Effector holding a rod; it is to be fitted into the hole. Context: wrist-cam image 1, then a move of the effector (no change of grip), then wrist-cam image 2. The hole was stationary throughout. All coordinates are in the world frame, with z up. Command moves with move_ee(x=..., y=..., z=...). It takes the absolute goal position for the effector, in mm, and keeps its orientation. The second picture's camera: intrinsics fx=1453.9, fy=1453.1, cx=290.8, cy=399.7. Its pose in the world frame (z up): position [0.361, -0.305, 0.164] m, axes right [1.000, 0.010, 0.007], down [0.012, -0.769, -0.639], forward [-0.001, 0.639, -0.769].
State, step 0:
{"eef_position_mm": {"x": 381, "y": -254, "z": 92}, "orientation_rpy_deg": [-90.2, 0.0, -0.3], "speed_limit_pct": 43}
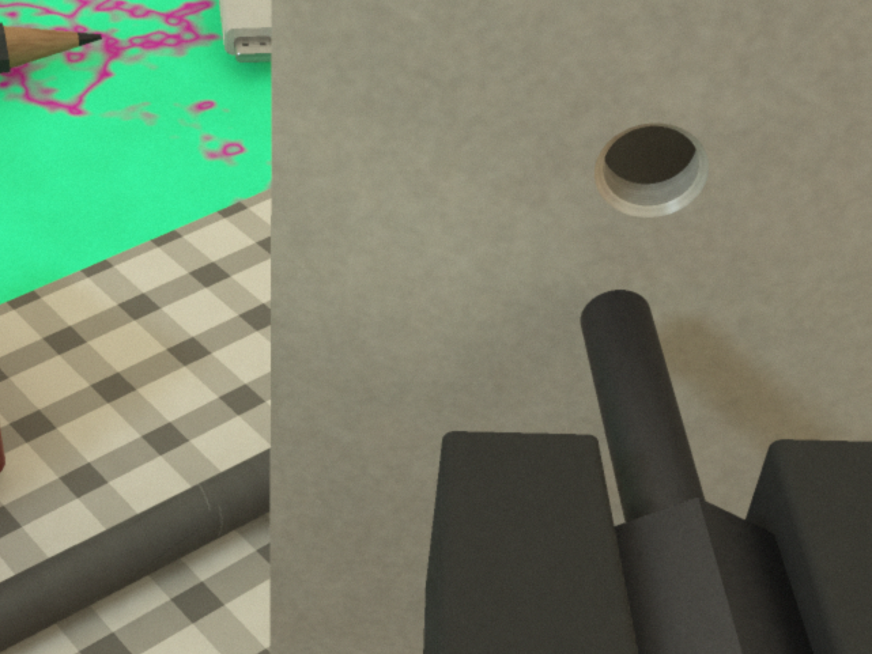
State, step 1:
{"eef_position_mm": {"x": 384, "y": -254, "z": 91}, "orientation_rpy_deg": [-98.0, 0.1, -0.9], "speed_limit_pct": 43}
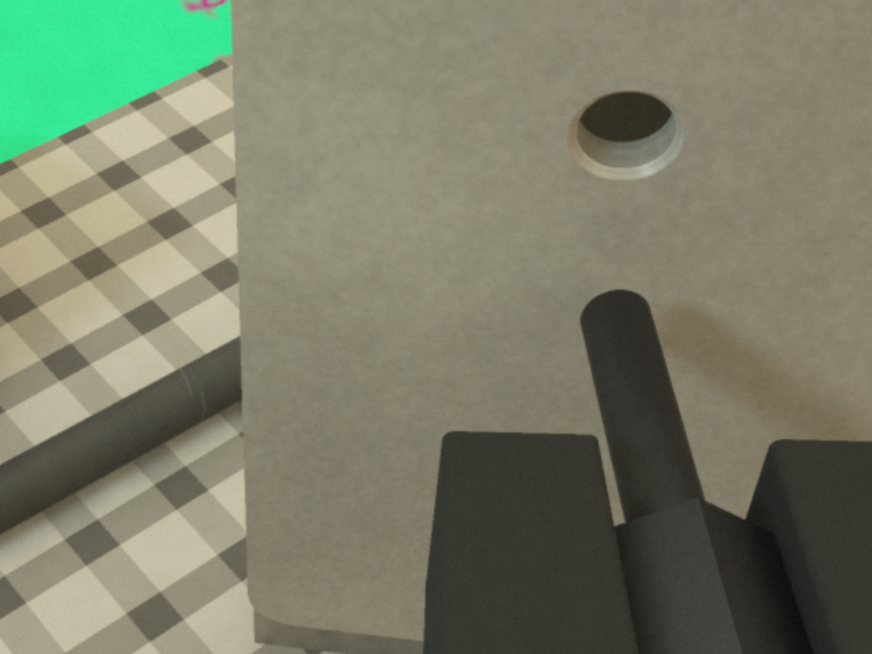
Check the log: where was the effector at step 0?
{"x": 381, "y": -254, "z": 92}
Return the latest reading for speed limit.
43%
